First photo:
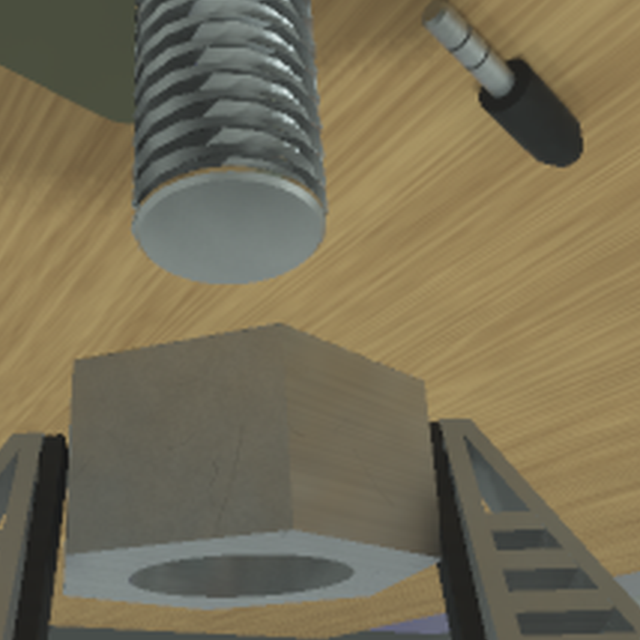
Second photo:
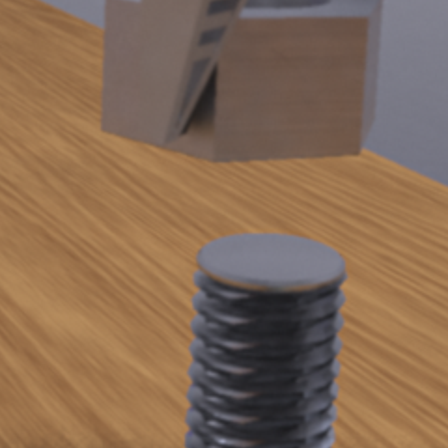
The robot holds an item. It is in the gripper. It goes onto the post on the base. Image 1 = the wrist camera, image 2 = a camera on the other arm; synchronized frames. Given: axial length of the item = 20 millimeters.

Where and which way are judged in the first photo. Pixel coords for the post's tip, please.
(230, 237)

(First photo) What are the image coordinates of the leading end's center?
(236, 408)

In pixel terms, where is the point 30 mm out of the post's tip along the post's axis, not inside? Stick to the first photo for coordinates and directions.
(238, 475)

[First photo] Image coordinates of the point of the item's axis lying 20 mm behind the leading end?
(241, 574)

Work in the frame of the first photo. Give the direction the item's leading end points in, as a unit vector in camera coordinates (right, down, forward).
[-0.04, -0.94, 0.33]

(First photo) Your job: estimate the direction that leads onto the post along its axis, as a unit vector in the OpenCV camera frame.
[-0.04, -0.94, 0.34]

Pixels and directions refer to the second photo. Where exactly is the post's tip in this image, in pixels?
(271, 255)

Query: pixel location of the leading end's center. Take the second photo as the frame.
(242, 126)

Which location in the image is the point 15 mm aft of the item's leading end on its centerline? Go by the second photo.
(247, 30)

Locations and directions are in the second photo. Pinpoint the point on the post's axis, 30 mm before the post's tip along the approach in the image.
(283, 65)

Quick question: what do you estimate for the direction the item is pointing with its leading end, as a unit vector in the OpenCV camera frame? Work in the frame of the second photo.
[-0.06, 0.98, 0.17]

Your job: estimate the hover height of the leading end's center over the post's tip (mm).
19.5 mm

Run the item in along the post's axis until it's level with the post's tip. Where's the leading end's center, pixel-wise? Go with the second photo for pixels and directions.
(235, 247)

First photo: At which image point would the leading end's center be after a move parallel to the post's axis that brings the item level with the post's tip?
(231, 265)

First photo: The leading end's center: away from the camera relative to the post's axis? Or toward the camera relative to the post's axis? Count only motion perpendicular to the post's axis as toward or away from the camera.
Away

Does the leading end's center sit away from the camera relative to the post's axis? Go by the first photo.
Yes

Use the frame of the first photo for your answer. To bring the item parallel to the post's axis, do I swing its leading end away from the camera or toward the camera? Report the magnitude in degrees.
Away, 1°

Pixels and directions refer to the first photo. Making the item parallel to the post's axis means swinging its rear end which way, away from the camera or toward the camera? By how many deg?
Toward, 1°

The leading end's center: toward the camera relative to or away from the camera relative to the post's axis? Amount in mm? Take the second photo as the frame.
Away, 2.9 mm

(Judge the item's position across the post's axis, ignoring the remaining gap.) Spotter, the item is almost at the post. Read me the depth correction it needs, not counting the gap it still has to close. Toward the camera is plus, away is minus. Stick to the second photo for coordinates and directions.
+2.9 mm
